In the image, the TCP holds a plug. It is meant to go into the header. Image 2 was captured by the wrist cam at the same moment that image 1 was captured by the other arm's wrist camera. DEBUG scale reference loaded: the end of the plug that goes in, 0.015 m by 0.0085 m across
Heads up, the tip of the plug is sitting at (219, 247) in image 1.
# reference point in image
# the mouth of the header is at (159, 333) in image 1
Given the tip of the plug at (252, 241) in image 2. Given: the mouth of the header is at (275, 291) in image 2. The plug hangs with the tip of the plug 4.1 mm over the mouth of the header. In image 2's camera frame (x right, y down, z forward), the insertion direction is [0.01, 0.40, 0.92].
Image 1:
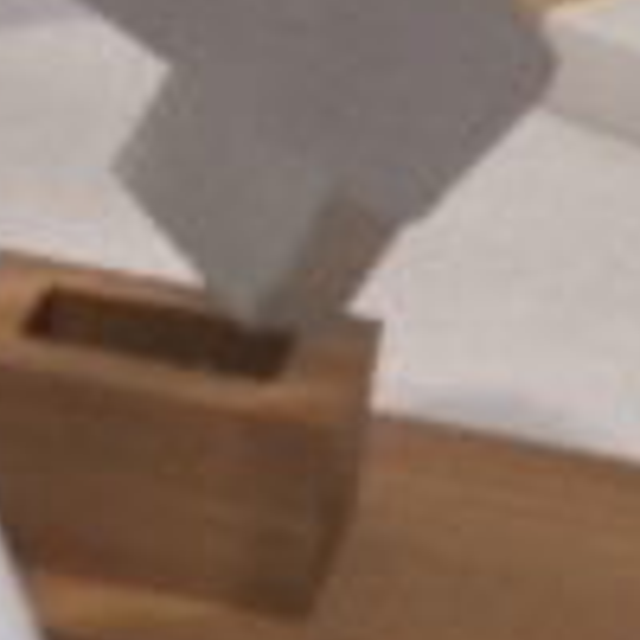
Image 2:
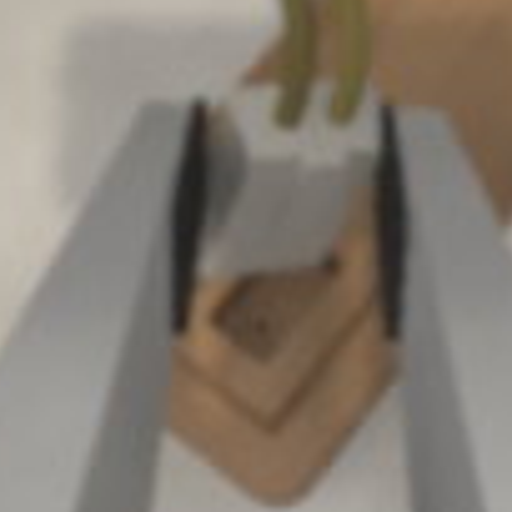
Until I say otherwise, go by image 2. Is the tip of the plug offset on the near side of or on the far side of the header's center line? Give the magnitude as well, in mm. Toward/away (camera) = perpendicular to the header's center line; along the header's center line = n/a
Far side, 5.1 mm

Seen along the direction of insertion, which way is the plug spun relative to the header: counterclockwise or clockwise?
It's spun clockwise.

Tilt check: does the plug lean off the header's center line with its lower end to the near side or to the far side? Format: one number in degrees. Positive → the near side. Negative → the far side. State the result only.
15

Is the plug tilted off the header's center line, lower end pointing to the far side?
No

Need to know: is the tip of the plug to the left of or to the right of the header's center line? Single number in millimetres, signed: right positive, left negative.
-2.1

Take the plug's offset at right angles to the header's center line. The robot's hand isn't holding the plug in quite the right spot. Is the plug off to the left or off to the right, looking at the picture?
It's off to the left.

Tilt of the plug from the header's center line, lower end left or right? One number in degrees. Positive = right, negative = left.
-19

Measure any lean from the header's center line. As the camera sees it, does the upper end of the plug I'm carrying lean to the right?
Yes

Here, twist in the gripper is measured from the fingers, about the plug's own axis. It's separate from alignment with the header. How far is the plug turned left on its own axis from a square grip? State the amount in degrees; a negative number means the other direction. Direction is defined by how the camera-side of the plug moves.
-20

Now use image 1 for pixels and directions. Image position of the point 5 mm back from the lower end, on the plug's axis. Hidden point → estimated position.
(261, 184)

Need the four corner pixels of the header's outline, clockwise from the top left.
(48, 283), (302, 331), (275, 386), (14, 335)

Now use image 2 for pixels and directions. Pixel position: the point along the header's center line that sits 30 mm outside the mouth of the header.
(269, 203)

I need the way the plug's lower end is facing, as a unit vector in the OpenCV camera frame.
[-0.29, 0.61, 0.74]

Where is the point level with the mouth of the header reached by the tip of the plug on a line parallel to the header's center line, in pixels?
(253, 252)

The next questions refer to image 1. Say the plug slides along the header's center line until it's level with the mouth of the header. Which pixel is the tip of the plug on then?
(211, 310)
